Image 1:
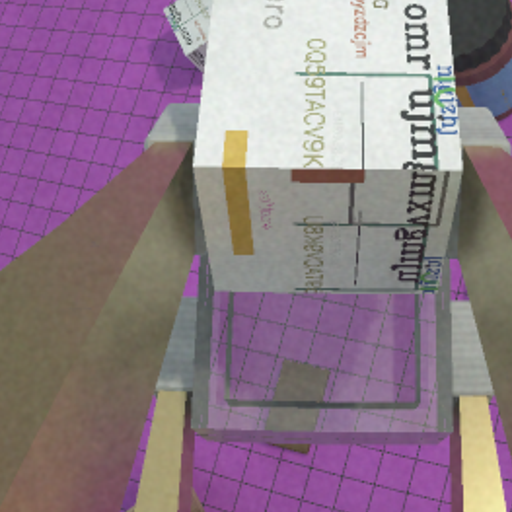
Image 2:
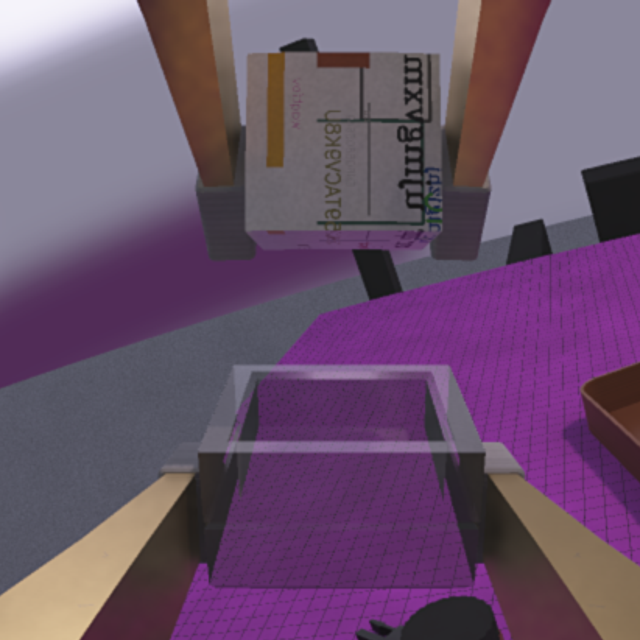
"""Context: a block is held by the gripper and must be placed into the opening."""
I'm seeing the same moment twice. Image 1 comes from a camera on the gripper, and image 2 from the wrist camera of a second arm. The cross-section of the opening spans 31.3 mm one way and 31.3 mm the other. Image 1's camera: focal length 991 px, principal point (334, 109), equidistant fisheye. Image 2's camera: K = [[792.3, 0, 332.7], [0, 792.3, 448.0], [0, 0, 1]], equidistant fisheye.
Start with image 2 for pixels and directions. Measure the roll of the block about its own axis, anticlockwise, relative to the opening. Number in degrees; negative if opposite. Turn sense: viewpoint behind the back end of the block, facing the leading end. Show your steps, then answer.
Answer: Across its leading end, its midline runs from (255, 241) to (430, 241)
Matched to the opening, that would run from (255, 241) to (430, 241)
So it's rolled about 0°
Answer: 0
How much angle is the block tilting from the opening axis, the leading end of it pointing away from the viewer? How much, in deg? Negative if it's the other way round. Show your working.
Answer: If it were straight, the block would be seen about 82° from end-on
It's seen about 96° from end-on
Its back end leans 96 - 82 = 14° away from the viewer, so its leading end points toward the viewer
Answer: -14
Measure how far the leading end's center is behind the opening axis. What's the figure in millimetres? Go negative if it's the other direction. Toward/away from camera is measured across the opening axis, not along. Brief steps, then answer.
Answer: Image 2: leading end at (343, 240), opening at (341, 402)
Image 1: leading end at (326, 201), opening at (324, 305)
Let g be the gap along the axis, d the offset away from image 2's camera, and s the offset to the right in image 2
s ≈ 0.2 mm
In image 2 it looks 27.1 mm out along the axis: 0.94 g + 0.34 d = 27.1
In image 1 it looks 14.6 mm out along the axis: 0.23 g + 0.97 d - 0.01 s = 14.6
Solving: g = 25.6 mm, d = 9.0 mm
Answer: 9.0
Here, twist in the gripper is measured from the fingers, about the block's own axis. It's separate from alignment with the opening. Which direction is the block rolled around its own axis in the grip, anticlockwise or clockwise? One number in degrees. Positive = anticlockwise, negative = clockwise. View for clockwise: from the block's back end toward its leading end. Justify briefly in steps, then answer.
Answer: Across its leading end, its midline runs from (255, 241) to (430, 241)
Square in the fingers, that would run from (255, 241) to (430, 241)
So it's rolled about 0°
Answer: 0
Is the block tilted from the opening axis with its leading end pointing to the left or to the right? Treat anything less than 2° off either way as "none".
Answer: none
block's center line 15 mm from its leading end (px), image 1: (328, 136)
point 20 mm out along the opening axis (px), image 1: (324, 273)
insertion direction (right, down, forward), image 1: [-0.01, 0.41, 0.91]
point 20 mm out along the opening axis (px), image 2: (341, 283)
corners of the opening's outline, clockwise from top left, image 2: (257, 373), (426, 373), (447, 438), (236, 438)
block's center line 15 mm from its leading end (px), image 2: (343, 154)
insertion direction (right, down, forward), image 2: [0.00, 0.92, 0.40]
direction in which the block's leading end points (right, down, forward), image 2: [0.00, 0.99, 0.15]
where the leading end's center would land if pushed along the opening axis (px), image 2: (343, 384)
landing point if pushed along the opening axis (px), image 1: (326, 252)
